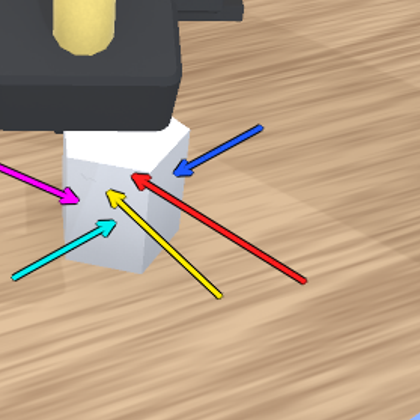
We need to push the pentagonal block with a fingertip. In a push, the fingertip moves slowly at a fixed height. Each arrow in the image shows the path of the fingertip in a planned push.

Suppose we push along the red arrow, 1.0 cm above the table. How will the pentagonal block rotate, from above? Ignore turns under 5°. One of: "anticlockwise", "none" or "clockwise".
anticlockwise

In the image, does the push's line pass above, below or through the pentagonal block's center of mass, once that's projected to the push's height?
Above it

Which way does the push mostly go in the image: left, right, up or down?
left

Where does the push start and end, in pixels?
From (303, 281) to (134, 176)
